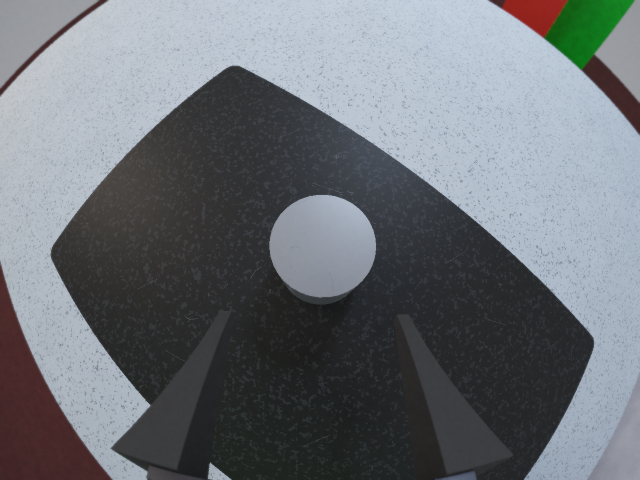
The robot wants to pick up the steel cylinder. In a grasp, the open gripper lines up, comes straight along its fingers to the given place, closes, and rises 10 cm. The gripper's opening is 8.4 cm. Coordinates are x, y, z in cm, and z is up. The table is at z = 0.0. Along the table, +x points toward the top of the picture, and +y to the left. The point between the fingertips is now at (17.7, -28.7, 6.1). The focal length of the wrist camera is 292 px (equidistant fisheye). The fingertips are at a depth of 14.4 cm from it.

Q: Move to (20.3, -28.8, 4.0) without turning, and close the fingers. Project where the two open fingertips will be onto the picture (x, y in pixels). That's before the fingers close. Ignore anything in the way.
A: (245, 273) and (385, 276)

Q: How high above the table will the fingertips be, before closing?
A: 4.0 cm

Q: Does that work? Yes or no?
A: No

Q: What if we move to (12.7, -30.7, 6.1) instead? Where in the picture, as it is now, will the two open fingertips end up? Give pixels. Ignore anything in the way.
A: (269, 410) and (430, 405)

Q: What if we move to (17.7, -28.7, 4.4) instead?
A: (241, 315) and (387, 318)
